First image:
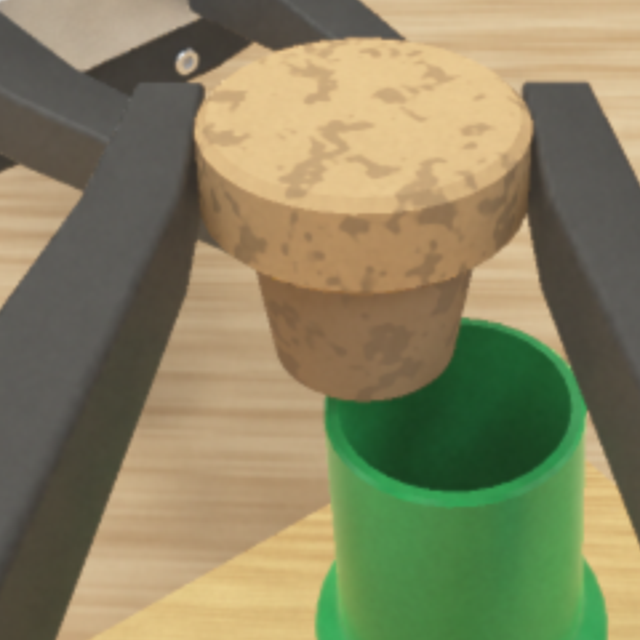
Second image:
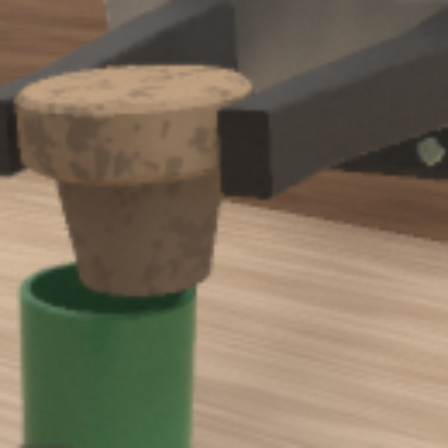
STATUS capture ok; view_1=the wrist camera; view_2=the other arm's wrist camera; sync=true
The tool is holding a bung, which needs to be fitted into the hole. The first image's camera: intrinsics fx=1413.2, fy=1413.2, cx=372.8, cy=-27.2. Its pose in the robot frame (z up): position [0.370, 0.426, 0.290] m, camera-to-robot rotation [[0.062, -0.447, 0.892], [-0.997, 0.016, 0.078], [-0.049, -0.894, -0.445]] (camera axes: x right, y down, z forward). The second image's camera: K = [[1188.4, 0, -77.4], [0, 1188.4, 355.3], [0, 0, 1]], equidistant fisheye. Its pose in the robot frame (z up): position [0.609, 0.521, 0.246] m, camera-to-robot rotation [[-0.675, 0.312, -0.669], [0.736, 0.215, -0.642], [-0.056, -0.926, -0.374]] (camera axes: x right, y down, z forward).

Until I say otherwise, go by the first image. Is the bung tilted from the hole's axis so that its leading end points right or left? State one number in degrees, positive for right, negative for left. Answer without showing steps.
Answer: -3
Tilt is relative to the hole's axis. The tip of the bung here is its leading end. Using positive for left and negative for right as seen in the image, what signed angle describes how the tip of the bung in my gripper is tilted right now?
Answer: 3°
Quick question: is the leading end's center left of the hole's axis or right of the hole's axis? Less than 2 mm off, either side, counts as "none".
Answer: left
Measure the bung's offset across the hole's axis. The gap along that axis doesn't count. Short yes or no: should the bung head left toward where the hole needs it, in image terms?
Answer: No
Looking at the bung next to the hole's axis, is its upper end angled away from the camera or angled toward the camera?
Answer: away
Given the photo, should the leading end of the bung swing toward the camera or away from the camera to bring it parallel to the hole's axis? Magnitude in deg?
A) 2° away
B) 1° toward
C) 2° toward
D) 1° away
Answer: A
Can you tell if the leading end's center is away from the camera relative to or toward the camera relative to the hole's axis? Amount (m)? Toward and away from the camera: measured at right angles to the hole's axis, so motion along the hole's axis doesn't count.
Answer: away, 0.0043 m
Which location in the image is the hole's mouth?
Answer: [454, 401]
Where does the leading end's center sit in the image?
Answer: [364, 339]
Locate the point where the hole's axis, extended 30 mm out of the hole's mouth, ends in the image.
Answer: [446, 144]
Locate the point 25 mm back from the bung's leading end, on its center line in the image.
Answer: [363, 121]
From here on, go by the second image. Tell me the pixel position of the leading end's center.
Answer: [145, 273]
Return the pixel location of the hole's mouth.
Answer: [107, 285]
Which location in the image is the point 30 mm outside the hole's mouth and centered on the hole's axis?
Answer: [105, 78]
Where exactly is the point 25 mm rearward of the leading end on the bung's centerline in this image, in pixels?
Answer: [133, 92]
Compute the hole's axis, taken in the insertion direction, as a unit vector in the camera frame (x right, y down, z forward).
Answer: [0.06, 0.93, 0.37]
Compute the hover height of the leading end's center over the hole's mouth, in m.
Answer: 0.0045 m
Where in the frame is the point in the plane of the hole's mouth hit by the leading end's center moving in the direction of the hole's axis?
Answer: [145, 304]
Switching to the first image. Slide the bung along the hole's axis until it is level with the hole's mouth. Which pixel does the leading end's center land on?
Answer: [367, 374]
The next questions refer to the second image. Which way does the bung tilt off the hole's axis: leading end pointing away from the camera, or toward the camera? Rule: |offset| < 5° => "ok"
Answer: ok
